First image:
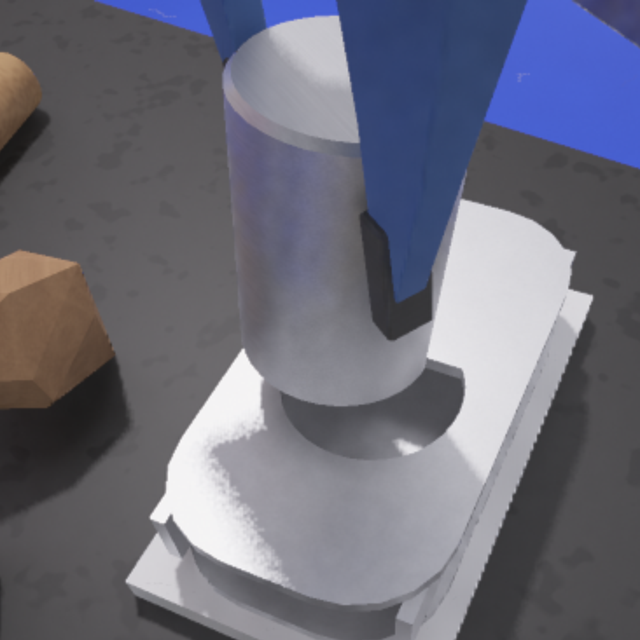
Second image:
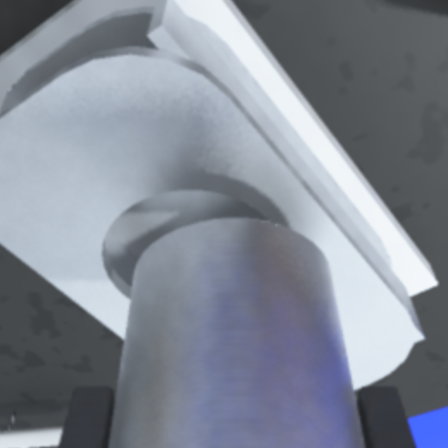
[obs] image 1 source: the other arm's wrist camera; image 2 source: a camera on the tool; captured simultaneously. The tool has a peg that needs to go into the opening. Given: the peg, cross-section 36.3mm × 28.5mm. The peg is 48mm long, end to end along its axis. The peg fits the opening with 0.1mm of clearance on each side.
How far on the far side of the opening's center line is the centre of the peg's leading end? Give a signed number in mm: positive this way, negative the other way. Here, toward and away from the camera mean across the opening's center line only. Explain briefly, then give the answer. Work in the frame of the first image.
The first image: leading end at (336, 339), opening at (372, 383)
The second image: leading end at (232, 277), opening at (193, 259)
Let g be the gap along the axis, d the offset away from the first image's camera, and s the offset to the right in the first image
s ≈ -6.6 mm
In the first image it looks 8.5 mm out along the axis: 0.64 g + 0.76 d + 0.03 s = 8.5
In the second image it looks 7.5 mm across the axis (right is positive): 0.91 d - 0.41 s = 7.5
Solving: g = 7.3 mm, d = 5.3 mm
Answer: 5.3

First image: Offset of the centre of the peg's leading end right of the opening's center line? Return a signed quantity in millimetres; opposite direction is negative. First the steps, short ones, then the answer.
Leading end at (336, 339), opening at (372, 383)
Gap along the axis ≈ 7.1 mm
Pushed straight in, it lands at (338, 364)
Its miss has a component of 33.1 px left
Scale that way ≈ 5.03 px/mm
Offset = 33.1 / 5.03 = 6.6 mm
Answer: -6.6

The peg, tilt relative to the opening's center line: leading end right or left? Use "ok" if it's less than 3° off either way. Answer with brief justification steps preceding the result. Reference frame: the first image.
Leading end at (336, 339)
30 mm back along its center line: (347, 196)
If it were straight, that would be at (328, 203)
The difference has a component of 19.1 px right
At about 6.36 px/mm, that's 19.1 / 6.36 = 3.0 mm
Its back end leans asin(3.0 / 30) = 6° that way, so its leading end points left
Answer: Left

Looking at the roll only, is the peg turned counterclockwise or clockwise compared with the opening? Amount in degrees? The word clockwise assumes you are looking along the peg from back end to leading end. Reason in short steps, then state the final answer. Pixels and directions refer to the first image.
Across its leading end, its midline runs from (276, 360) to (394, 319)
Matched to the opening, that would run from (306, 383) to (364, 299)
So it's rolled about 36° clockwise
Answer: Clockwise, 36°

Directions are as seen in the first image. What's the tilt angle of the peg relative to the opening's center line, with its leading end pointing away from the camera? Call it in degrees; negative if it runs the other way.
-3
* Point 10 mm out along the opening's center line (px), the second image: (190, 302)
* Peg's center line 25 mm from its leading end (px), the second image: (235, 425)
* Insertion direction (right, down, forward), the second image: [0.00, -0.50, 0.87]
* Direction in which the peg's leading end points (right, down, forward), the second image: [-0.01, -0.59, 0.80]
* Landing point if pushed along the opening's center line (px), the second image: (231, 248)

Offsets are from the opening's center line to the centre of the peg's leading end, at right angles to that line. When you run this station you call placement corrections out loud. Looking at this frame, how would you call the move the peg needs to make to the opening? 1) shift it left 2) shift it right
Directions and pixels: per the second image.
1

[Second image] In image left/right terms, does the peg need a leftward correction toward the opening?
Yes
